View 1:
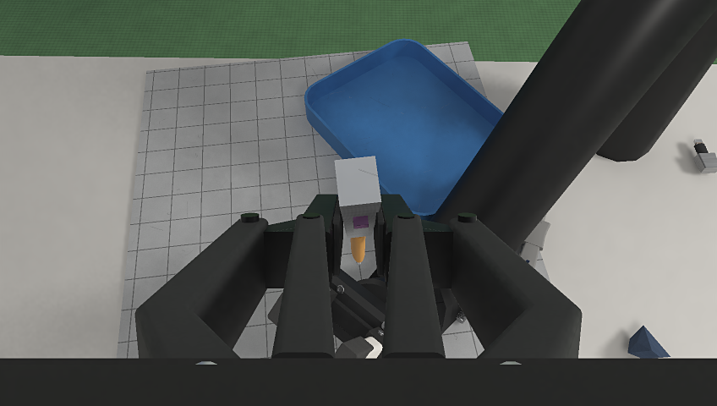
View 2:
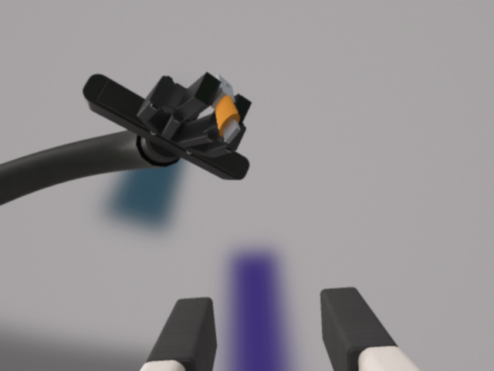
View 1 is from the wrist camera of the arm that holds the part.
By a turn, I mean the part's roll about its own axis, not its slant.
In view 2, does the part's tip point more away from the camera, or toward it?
toward
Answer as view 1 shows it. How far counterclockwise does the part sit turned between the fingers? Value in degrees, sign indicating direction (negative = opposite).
6.6
